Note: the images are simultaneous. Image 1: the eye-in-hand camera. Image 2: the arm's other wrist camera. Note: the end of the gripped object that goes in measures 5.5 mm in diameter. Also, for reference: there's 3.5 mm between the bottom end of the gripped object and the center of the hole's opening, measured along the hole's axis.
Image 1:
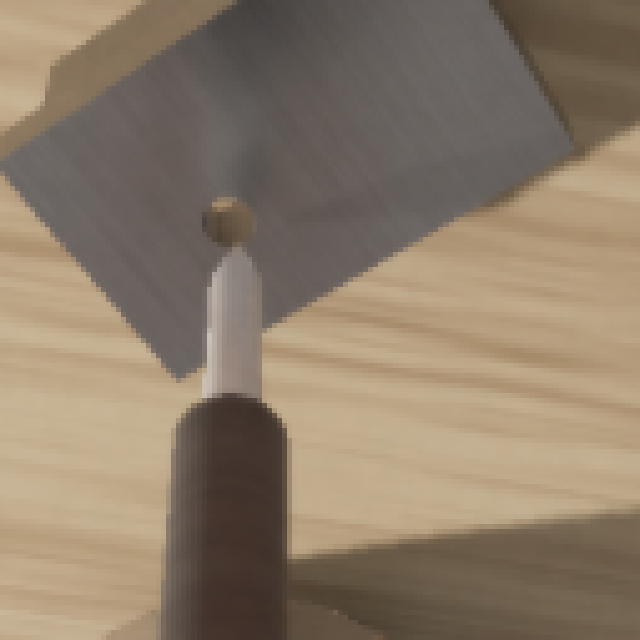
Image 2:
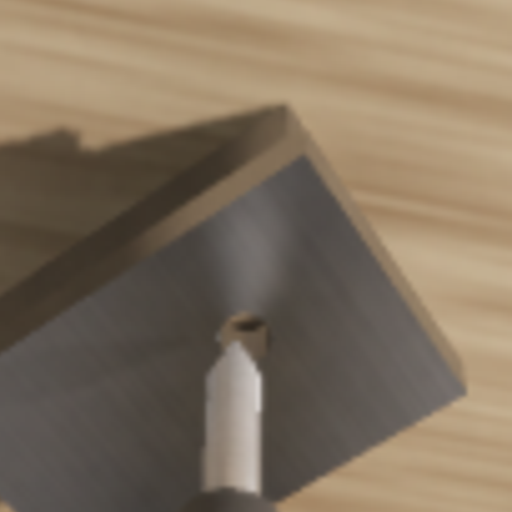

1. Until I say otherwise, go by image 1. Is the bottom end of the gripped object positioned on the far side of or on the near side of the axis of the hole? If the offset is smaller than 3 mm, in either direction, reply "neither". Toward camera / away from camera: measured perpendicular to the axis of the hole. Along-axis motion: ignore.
neither
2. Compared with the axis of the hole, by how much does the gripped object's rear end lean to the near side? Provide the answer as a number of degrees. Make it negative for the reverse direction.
+1
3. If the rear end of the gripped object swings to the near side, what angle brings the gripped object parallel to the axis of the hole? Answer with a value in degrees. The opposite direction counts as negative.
-1
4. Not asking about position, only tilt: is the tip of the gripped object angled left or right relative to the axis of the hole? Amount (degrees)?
0°
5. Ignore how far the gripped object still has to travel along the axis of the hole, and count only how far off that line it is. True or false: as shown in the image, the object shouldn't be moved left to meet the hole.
False
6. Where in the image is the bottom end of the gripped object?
(237, 247)
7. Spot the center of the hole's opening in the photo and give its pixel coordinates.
(228, 222)
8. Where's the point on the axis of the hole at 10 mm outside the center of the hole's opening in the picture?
(226, 268)
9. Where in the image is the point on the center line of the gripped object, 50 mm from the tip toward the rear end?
(228, 521)
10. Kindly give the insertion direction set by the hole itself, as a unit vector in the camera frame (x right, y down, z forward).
[0.00, -0.67, 0.75]
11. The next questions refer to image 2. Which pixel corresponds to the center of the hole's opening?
(245, 338)
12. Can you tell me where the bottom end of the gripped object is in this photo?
(235, 343)
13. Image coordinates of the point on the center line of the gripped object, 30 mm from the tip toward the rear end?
(230, 492)
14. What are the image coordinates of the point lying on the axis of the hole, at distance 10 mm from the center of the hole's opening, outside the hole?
(244, 381)
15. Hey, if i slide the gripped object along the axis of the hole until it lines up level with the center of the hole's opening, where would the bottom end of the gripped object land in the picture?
(236, 328)
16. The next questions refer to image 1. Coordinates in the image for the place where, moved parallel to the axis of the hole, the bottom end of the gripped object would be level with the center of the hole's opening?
(238, 231)
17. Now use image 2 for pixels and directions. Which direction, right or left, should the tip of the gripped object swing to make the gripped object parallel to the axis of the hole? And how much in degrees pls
0°
